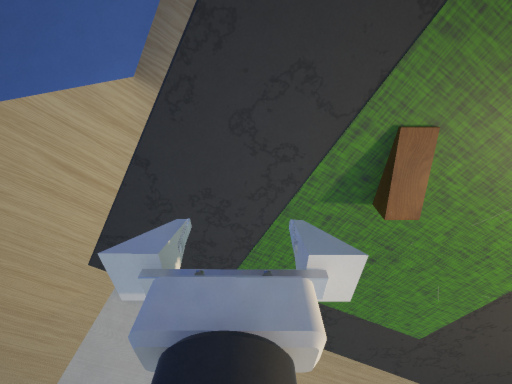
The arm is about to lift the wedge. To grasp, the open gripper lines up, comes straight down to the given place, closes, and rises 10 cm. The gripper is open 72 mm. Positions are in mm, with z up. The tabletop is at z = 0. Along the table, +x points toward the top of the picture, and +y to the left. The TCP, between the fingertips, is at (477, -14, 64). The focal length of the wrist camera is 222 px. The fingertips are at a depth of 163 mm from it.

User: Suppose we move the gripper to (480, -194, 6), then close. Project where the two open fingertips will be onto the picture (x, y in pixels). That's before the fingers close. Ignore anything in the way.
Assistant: (395, 180) and (471, 180)

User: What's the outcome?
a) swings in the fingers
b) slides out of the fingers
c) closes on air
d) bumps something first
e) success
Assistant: d

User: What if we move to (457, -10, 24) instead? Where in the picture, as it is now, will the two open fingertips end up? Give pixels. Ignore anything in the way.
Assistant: (201, 210) and (278, 211)
